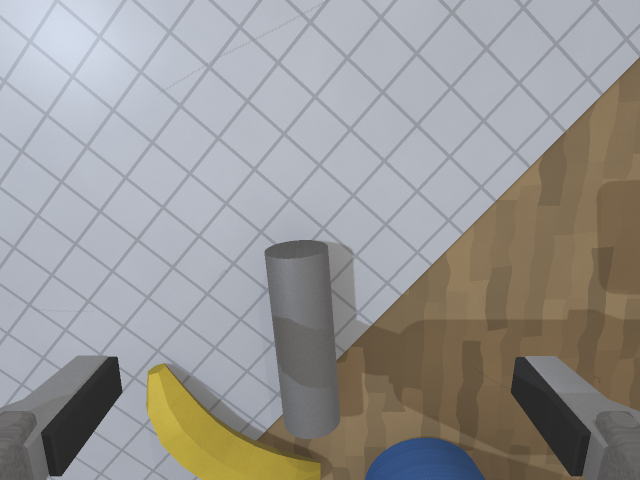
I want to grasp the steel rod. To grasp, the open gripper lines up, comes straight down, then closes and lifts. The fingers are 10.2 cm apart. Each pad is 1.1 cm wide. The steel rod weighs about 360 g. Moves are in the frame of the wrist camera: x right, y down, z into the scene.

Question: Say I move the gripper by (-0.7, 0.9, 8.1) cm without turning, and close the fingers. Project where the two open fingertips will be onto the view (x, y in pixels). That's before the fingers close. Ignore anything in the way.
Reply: (189, 336) and (415, 336)

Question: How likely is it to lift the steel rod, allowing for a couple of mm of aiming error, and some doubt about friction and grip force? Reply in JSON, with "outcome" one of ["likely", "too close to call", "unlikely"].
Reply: {"outcome": "likely"}
